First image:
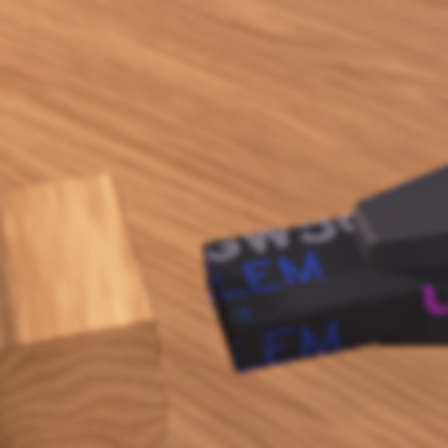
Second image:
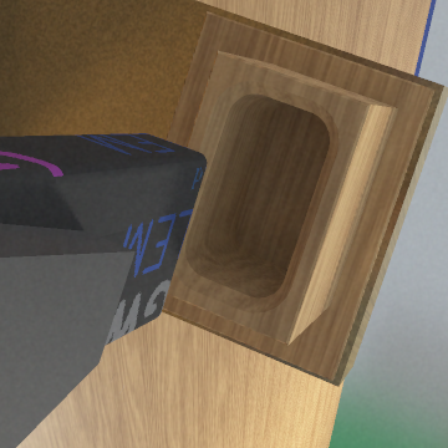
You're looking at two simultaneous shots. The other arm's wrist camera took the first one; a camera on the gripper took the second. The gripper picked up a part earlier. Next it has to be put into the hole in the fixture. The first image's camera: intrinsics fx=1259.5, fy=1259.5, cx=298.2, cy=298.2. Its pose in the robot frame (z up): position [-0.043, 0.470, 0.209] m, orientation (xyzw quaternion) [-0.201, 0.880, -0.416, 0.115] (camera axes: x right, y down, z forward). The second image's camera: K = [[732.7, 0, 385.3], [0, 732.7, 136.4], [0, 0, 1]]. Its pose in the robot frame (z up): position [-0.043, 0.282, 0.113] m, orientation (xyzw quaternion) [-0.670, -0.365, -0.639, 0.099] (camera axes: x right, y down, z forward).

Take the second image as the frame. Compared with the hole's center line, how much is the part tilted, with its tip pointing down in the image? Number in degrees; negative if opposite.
0
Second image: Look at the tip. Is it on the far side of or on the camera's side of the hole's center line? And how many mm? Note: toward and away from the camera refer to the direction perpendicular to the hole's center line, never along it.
far side, 10.9 mm
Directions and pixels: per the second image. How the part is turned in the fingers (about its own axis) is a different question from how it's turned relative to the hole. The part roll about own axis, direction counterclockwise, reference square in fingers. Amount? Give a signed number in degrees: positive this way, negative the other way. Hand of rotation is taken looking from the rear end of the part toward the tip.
1
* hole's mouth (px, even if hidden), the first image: [142, 304]
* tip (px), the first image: [217, 307]
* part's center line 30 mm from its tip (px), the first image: [379, 275]
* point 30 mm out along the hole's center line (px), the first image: [315, 271]
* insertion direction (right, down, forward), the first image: [-0.96, 0.19, -0.18]
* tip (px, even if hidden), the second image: [150, 226]
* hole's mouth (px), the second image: [251, 197]
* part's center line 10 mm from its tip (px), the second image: [112, 236]
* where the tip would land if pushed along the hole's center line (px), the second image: [191, 214]
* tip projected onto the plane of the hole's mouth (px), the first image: [142, 321]
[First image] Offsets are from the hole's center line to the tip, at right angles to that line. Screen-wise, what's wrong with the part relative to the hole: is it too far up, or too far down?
It's too far down on the screen.
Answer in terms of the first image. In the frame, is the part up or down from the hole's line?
It's down from the line in the frame.
